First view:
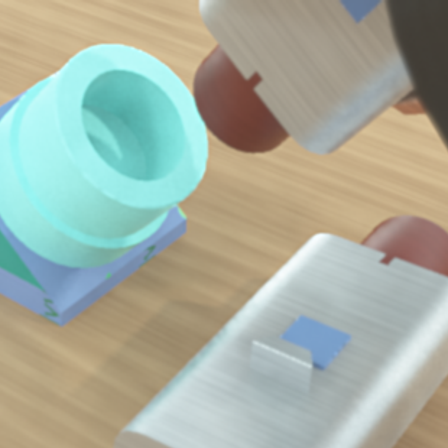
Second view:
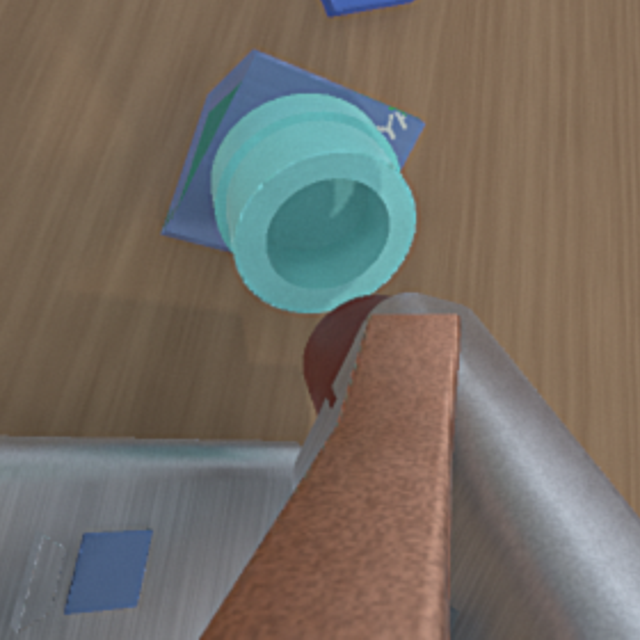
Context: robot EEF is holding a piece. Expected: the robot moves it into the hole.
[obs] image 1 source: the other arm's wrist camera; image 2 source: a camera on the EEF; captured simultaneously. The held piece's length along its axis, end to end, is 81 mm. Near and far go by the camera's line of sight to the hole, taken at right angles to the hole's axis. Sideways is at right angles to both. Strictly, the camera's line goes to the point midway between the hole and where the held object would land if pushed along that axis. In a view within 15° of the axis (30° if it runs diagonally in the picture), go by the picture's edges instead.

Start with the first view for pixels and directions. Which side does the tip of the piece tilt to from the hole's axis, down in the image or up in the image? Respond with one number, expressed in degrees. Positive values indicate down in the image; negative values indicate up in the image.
4
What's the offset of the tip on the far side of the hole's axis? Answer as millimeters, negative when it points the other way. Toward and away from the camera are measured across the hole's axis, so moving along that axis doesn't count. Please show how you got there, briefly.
The first view: tip at [239, 105], hole at [134, 124]
The second view: tip at [362, 347], hole at [330, 235]
Let g be the gap along the axis, d the offset away from the first view's camera, and s the offset downward in the first view
s ≈ 10.0 mm
In the first view it looks 17.3 mm out along the axis: 0.66 g + 0.75 d - 0.02 s = 17.3
In the second view it looks -2.7 mm across the axis (right is positive): 0.73 d - 0.68 s = -2.7
Solving: g = 20.1 mm, d = 5.6 mm
Answer: 5.6
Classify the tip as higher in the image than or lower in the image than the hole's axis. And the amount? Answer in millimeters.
10.0 mm lower
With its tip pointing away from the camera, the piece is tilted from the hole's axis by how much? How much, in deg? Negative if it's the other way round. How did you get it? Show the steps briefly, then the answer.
If it were straight, the piece would be seen about 46° from end-on
It's seen about 45° from end-on
Its rear end leans 46 - 45 = 1° closer to the camera, so its tip points farther from the camera
Answer: 1
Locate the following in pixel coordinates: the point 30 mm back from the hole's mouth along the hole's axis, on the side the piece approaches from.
[220, 48]
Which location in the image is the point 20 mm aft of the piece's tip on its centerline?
[300, 45]
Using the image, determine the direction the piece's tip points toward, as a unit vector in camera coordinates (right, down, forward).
[-0.41, 0.29, 0.86]
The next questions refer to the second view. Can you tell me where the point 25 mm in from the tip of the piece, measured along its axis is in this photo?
[410, 444]
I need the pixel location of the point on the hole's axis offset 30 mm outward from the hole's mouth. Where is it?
[371, 328]
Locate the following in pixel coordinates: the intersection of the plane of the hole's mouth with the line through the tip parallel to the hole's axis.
[337, 284]
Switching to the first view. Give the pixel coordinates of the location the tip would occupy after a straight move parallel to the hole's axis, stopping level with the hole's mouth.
[182, 150]
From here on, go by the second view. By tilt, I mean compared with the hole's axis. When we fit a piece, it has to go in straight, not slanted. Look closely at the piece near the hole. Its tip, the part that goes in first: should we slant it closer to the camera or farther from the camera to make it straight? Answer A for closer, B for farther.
A
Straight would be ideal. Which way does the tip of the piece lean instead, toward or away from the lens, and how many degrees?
Away from the lens, 4°
